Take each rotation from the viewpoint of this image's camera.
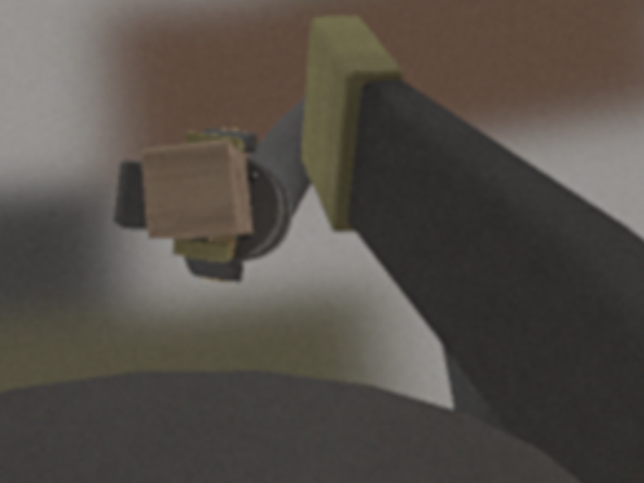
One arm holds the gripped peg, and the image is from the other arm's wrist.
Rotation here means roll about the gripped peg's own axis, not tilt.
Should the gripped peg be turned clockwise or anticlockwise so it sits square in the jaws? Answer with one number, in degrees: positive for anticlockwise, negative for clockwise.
-12.5
